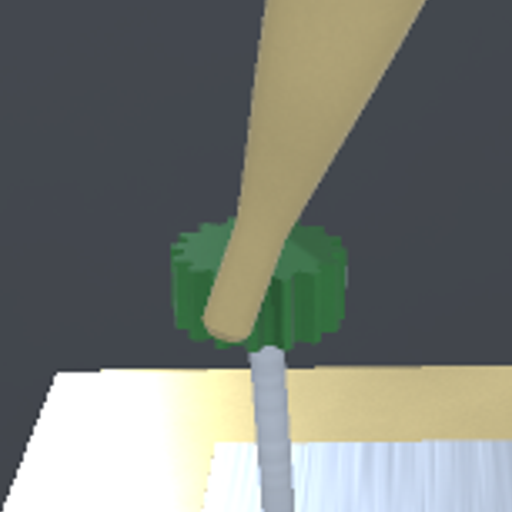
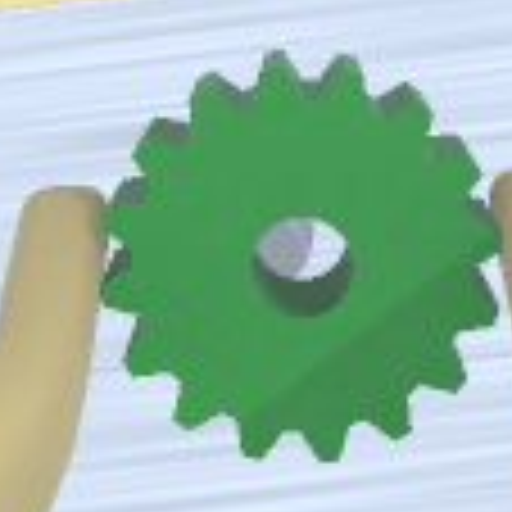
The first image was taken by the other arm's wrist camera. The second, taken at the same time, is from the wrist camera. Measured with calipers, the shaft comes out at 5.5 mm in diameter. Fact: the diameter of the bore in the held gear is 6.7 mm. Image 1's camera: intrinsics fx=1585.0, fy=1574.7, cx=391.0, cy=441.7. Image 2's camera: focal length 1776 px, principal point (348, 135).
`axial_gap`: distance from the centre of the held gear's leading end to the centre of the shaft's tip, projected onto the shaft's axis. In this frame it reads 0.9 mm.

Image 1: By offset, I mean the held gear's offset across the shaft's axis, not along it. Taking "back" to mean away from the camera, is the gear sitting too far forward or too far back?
too far back

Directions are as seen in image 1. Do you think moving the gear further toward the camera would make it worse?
No

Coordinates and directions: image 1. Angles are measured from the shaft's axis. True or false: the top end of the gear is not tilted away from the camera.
False

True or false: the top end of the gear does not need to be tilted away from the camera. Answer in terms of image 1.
True
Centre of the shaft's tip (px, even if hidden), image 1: (265, 326)
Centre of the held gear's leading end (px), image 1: (259, 315)
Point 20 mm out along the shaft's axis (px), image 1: (256, 207)
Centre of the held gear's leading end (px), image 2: (300, 233)
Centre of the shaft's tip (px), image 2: (272, 248)
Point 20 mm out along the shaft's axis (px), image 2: (254, 303)
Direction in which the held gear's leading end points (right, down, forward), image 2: [-0.03, -0.15, 0.99]
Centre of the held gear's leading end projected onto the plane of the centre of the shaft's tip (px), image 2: (301, 231)
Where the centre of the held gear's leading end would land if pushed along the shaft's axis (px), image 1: (260, 320)
